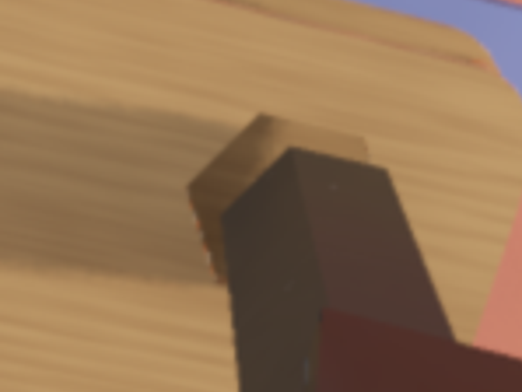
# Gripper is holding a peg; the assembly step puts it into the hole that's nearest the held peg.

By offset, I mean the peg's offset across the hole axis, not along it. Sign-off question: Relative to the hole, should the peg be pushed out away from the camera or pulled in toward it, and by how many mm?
In toward the camera, 1.3 mm
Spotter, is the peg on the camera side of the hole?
No
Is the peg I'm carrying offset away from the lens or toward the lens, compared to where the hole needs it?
It's offset away from the lens.
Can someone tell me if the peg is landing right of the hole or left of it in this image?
It's landing right of it.
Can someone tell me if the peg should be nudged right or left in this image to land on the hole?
It should be nudged left.
